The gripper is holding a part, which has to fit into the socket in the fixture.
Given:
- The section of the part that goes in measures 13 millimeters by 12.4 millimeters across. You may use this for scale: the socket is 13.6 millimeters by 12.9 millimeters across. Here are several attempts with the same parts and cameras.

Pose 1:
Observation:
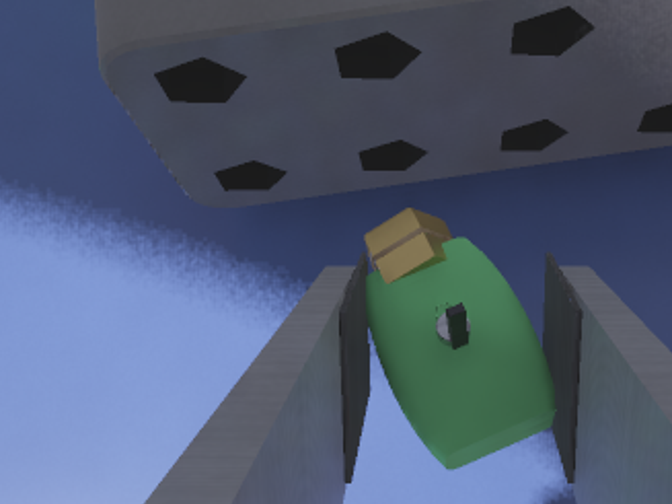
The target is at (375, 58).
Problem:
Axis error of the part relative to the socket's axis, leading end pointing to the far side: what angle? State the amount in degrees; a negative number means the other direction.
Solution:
12
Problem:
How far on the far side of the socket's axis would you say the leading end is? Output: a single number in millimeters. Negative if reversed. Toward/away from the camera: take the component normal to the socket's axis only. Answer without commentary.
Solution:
4.7
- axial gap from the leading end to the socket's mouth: 26.8 mm

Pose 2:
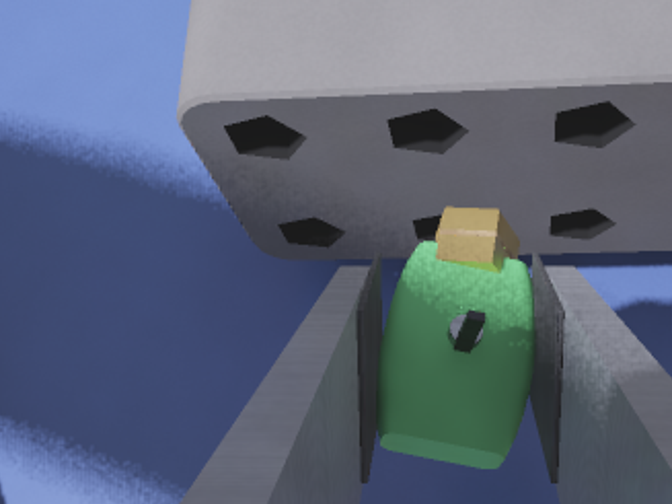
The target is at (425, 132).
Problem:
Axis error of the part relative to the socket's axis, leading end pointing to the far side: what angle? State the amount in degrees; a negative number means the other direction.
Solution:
6
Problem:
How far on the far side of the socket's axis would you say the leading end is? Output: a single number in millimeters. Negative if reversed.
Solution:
-5.6
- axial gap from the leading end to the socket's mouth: 20.0 mm

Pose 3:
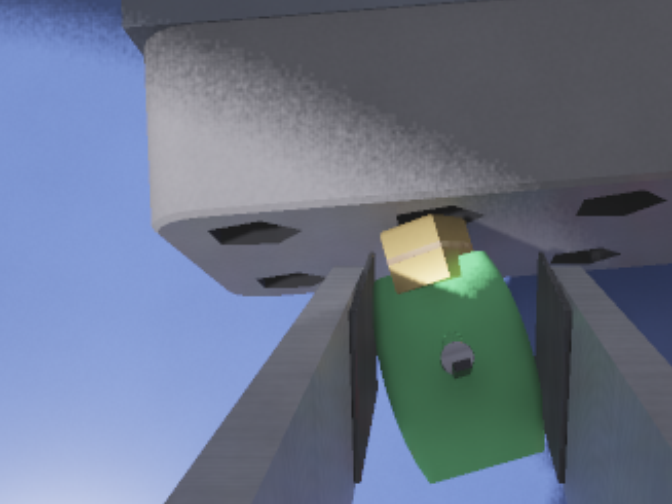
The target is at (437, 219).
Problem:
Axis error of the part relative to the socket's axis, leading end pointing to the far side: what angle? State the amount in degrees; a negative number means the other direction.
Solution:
0
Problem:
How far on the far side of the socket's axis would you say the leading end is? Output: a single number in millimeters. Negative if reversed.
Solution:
-0.8
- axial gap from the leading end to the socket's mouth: 1.4 mm

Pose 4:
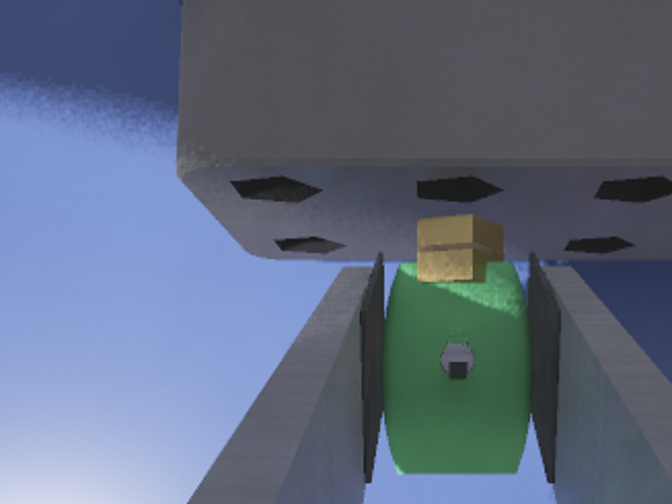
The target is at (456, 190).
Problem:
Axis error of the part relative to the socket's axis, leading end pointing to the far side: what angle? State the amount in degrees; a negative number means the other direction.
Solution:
0
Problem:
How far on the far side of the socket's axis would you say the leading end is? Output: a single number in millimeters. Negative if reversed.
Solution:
-1.8
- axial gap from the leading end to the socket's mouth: 5.8 mm

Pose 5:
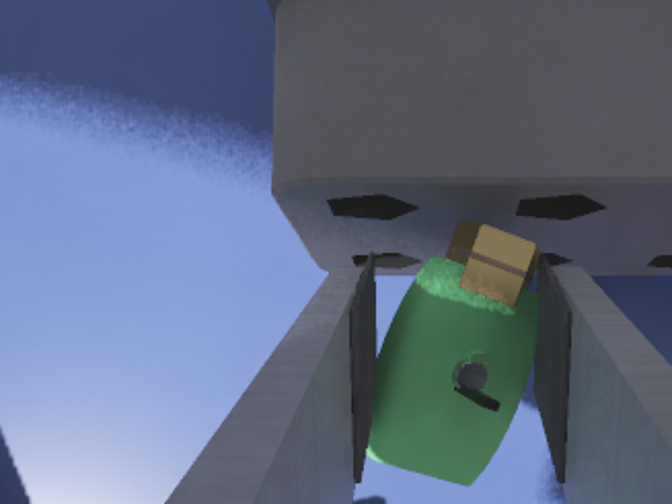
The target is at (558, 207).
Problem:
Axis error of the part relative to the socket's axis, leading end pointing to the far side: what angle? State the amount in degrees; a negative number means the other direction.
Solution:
-8
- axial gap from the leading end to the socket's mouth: 3.8 mm
